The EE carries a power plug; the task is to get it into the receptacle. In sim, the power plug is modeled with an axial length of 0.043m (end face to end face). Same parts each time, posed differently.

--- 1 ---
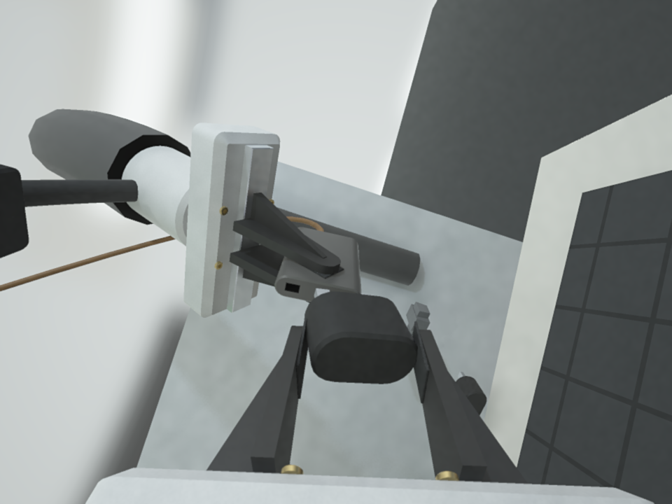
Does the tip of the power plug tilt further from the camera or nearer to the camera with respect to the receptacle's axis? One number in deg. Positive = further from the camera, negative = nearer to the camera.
-2
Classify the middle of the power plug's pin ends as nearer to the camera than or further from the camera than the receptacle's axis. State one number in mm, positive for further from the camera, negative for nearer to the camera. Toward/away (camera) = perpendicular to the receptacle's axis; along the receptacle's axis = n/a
-2.1
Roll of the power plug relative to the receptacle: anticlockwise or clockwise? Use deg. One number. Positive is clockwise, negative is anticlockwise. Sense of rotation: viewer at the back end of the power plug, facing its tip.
1
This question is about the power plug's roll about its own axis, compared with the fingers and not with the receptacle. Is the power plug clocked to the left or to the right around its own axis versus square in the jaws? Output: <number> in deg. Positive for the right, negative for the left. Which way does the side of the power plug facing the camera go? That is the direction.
14
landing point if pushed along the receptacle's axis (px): [344, 291]
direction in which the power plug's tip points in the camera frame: [-0.17, -0.46, 0.87]

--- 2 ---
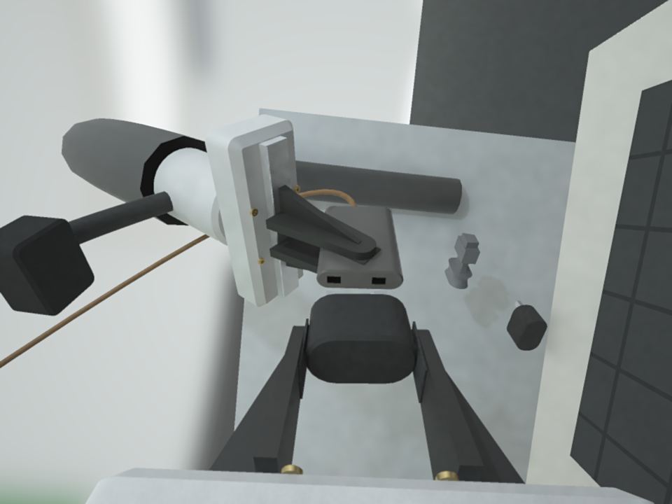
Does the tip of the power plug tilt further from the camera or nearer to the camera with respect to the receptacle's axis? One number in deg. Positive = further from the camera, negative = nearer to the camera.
7
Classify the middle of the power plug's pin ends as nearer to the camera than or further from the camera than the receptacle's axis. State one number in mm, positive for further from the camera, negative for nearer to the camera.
0.0
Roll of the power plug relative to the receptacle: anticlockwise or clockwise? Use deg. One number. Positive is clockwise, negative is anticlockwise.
0
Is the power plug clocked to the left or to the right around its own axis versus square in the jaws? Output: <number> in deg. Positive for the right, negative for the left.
0
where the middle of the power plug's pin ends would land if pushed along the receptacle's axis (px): [356, 280]
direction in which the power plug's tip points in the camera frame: [0.01, -0.48, 0.88]

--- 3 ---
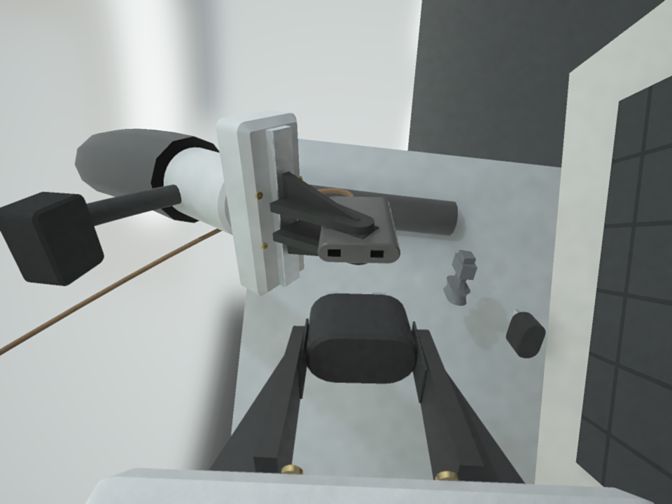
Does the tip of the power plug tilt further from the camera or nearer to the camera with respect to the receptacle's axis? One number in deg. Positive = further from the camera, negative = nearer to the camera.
3
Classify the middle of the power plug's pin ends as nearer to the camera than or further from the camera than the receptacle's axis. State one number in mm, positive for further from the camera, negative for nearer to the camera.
8.7
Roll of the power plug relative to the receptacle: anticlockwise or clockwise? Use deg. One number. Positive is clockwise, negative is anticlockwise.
2
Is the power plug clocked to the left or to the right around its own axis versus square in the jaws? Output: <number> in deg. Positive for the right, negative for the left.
2
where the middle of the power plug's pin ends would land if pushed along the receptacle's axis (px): [355, 267]
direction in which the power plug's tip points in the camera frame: [-0.01, -0.46, 0.89]

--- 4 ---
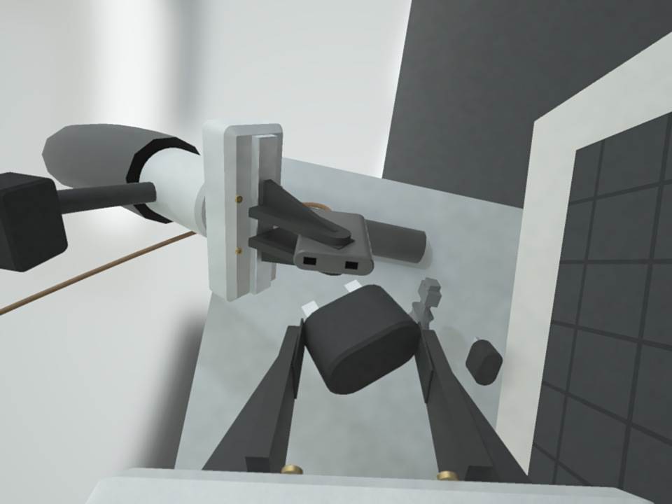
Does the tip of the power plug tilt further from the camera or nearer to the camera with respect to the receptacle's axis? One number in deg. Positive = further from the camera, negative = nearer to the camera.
-3
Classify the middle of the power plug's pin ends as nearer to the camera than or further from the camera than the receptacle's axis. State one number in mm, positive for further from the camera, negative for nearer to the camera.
3.1
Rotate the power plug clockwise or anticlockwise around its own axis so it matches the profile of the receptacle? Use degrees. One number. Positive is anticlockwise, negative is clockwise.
-22
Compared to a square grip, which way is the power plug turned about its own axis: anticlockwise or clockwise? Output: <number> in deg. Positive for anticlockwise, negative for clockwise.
15
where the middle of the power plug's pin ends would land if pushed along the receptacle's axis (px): [330, 268]
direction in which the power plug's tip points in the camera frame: [-0.42, -0.46, 0.78]

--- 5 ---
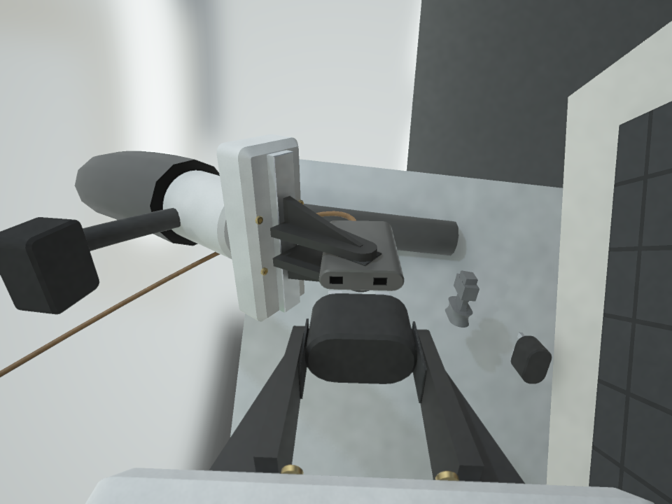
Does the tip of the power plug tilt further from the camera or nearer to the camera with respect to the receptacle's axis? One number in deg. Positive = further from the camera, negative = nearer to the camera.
0
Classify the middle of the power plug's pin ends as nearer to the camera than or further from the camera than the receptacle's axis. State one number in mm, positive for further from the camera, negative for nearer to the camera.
0.0
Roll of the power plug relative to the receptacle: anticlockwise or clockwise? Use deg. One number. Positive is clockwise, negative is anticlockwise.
0
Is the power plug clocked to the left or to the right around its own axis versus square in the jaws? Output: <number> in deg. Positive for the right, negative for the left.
0
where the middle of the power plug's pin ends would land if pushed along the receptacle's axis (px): [358, 280]
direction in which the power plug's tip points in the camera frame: [0.04, -0.46, 0.88]

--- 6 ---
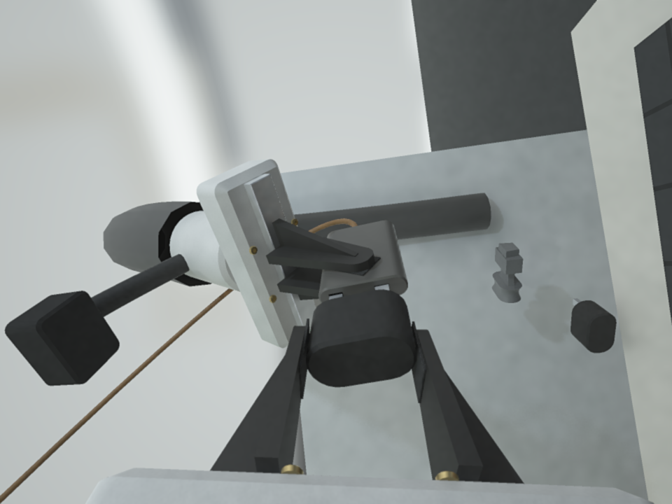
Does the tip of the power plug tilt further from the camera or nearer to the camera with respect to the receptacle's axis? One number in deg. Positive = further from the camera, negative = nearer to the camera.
-1
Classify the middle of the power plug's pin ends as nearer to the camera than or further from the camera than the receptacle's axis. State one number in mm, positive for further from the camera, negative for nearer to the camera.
0.0
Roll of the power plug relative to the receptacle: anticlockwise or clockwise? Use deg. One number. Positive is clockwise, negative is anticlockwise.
-2
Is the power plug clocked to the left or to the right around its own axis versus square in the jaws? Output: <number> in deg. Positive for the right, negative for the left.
-17
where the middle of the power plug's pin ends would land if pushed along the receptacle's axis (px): [359, 292]
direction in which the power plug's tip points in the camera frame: [0.05, -0.49, 0.87]

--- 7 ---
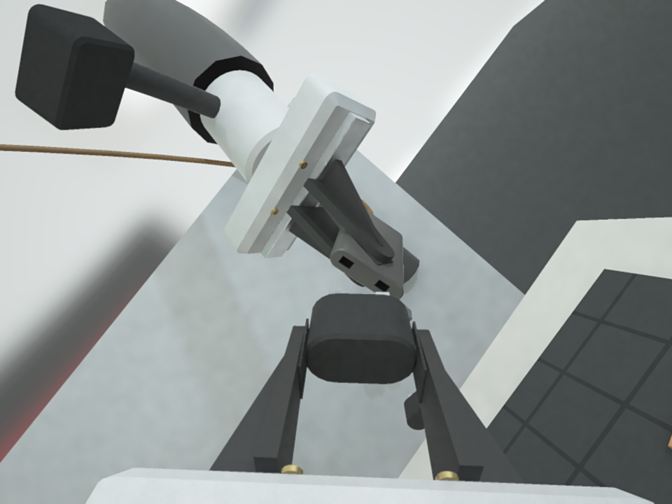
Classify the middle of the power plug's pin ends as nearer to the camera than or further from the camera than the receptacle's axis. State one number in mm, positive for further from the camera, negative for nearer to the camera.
3.0
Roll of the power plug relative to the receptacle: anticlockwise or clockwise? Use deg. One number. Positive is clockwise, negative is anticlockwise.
-33
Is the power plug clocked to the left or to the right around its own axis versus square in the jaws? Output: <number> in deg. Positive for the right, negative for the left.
0
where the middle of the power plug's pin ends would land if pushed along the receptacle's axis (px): [361, 279]
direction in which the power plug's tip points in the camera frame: [0.04, -0.46, 0.88]

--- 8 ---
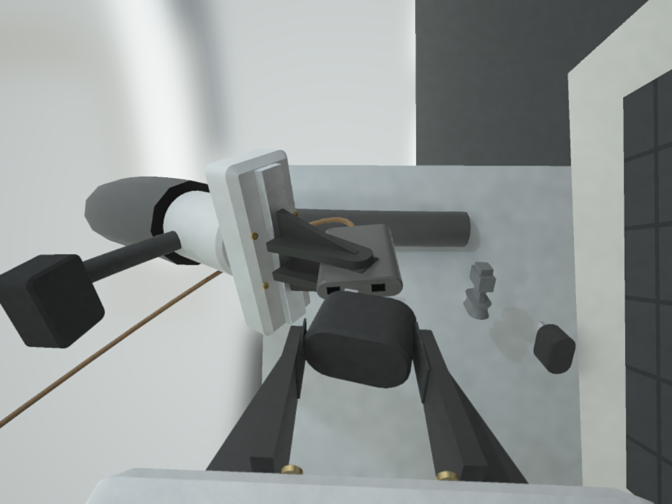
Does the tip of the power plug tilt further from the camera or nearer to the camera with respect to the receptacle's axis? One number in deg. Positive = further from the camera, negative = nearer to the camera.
2
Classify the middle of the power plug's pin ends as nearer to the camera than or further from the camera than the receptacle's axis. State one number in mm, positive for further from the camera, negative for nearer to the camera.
-0.8
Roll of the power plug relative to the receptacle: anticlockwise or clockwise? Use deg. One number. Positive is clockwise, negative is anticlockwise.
6
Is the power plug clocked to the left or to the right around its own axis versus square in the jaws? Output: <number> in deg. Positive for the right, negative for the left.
0
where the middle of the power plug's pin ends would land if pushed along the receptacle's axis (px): [373, 286]
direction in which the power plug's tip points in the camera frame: [0.27, -0.44, 0.86]
